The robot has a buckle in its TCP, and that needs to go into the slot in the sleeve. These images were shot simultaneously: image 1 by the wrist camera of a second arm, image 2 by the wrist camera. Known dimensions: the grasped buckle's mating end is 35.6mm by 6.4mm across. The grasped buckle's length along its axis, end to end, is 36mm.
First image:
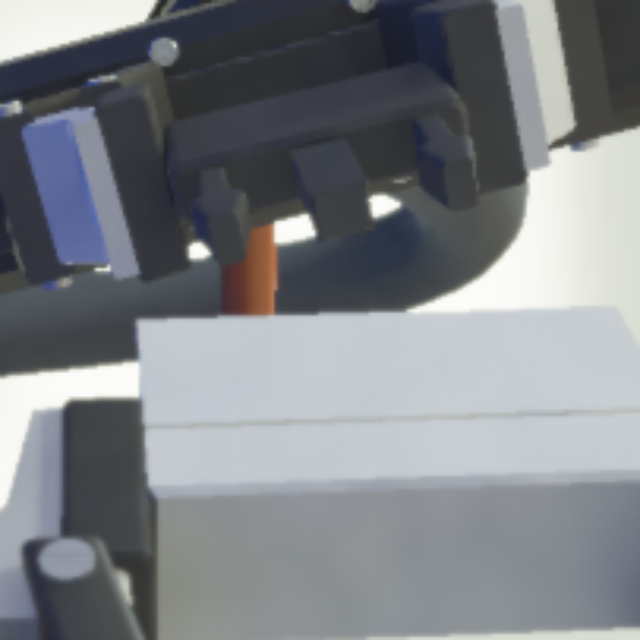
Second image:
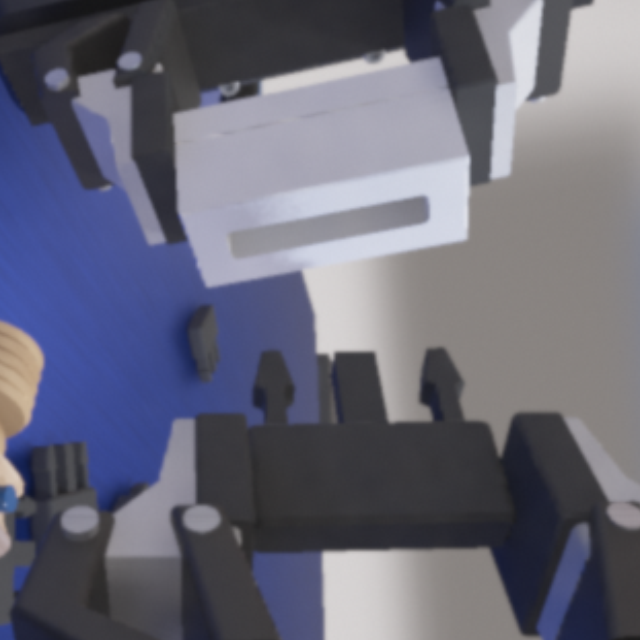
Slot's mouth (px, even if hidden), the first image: (368, 390)
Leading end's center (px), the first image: (343, 213)
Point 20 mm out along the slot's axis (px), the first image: (339, 289)
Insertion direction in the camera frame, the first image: [0.04, 0.60, -0.80]
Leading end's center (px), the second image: (352, 361)
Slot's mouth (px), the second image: (327, 228)
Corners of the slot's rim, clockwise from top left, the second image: (224, 233), (429, 193), (429, 223), (232, 260)
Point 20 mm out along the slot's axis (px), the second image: (342, 315)
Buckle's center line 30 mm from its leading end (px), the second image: (376, 506)
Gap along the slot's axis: 23.9 mm
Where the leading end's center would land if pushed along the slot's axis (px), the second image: (334, 257)
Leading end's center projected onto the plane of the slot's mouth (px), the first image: (379, 327)
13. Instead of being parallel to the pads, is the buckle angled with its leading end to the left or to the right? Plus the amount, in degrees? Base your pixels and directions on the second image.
0.0°
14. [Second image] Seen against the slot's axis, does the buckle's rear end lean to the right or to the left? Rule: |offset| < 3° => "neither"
neither
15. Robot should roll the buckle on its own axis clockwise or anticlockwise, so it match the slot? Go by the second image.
anticlockwise
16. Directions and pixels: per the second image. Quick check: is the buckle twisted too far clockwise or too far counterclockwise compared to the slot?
clockwise
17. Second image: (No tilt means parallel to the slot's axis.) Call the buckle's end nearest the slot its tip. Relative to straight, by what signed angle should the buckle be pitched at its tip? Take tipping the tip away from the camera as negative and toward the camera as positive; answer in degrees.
+8.7°
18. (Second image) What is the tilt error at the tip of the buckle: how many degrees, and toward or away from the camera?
8.7° away from the camera
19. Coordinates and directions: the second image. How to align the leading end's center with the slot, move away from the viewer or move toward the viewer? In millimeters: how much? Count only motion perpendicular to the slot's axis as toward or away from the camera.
Toward, 8.3 mm
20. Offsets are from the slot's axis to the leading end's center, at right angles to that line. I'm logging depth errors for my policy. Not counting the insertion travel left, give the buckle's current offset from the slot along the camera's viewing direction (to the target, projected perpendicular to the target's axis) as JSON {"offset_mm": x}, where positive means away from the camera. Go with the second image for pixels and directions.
{"offset_mm": 8.3}
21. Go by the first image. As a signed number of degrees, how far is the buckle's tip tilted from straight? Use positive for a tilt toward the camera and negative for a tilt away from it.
+8.2°
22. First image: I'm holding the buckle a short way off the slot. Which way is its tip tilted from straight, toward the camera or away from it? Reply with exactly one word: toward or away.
toward
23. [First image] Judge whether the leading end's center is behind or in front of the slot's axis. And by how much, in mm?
In front, 7.7 mm
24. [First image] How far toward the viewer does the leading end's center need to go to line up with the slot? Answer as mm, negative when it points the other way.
-7.7
